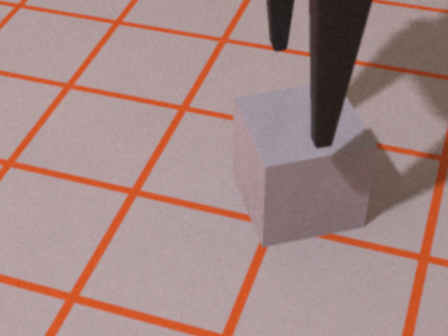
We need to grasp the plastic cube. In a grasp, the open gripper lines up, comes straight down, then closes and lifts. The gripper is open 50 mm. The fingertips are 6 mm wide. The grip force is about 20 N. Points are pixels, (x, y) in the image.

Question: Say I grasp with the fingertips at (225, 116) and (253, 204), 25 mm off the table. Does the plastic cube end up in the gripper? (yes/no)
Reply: no
